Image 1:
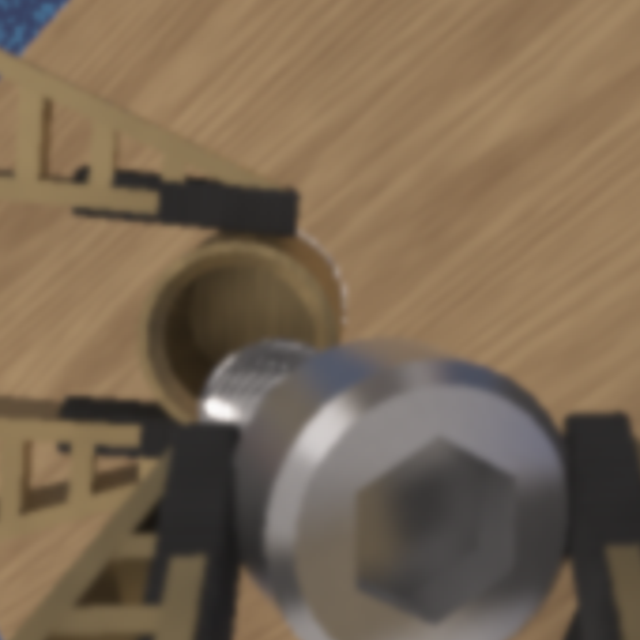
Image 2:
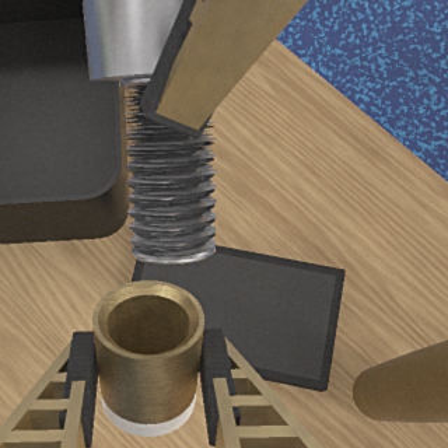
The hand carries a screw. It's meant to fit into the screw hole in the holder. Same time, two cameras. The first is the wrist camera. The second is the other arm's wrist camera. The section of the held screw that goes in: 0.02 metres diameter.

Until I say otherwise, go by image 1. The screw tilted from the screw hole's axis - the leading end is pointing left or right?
left

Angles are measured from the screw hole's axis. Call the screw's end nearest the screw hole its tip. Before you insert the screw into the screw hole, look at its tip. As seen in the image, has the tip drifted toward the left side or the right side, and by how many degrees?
The left side, 22 degrees

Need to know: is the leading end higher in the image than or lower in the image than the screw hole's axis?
lower

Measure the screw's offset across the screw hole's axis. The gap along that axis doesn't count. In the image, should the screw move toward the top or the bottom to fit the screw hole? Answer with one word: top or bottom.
top

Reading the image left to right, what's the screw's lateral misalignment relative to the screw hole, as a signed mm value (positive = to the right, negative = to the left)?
+6 mm

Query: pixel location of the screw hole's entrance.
(237, 342)

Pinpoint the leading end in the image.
(273, 414)

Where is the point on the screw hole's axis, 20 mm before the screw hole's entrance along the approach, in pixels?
(218, 372)

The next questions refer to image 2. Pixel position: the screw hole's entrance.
(148, 317)

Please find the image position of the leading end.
(173, 252)

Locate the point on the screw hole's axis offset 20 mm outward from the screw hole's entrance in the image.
(148, 250)

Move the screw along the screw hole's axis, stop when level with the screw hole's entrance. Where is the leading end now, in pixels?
(171, 298)

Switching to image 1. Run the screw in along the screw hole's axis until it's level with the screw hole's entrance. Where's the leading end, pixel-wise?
(282, 390)

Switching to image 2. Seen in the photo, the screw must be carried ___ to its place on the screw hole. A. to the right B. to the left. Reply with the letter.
B

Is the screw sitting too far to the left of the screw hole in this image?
No
